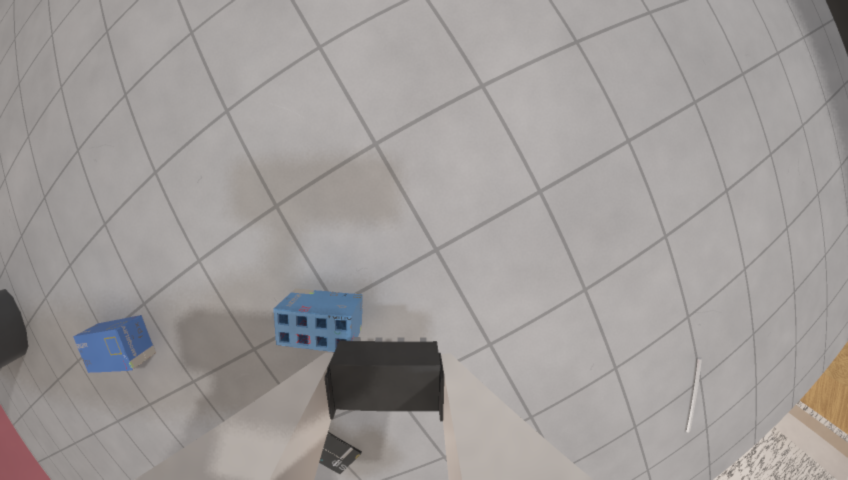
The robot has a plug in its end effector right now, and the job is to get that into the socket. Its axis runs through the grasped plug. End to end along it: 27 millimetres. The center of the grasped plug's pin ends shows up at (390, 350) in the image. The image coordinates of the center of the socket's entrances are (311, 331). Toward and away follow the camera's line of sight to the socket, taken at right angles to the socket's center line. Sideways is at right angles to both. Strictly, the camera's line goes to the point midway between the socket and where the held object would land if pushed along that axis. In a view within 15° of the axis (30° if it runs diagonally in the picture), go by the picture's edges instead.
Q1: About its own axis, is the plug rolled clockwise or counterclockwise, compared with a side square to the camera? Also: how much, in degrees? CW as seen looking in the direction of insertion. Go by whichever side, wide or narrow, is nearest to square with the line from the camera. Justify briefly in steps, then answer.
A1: Across its leading end, its midline runs from (355, 349) to (426, 349)
Square to the camera, that would run from (355, 344) to (425, 354)
So it's rolled about 9° counterclockwise
=> Counterclockwise, 9°
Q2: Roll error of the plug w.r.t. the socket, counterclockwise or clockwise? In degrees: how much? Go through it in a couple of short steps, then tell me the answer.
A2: Across its leading end, its midline runs from (355, 349) to (426, 349)
Matched to the socket, that would run from (355, 347) to (426, 351)
So it's rolled about 4° counterclockwise
=> Counterclockwise, 4°
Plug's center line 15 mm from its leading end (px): (387, 370)
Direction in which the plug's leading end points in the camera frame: [-0.02, -0.17, 0.99]
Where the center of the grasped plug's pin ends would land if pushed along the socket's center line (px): (392, 341)
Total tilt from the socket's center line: 1°
